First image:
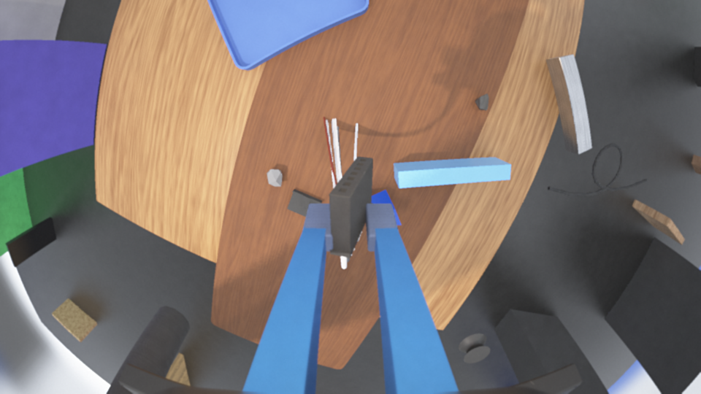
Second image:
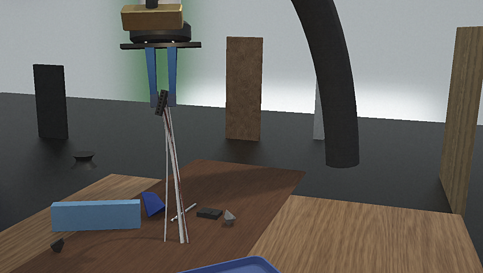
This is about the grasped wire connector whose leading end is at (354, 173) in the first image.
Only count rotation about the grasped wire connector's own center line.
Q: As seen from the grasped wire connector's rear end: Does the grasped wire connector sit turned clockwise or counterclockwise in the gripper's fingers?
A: counterclockwise
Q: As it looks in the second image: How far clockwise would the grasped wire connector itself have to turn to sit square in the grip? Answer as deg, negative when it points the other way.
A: -17
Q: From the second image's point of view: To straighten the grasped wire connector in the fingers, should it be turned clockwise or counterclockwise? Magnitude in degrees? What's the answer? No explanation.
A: counterclockwise, 17°
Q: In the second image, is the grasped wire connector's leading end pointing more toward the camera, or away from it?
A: toward
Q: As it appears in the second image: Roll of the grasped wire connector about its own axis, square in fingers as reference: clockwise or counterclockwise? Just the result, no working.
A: clockwise
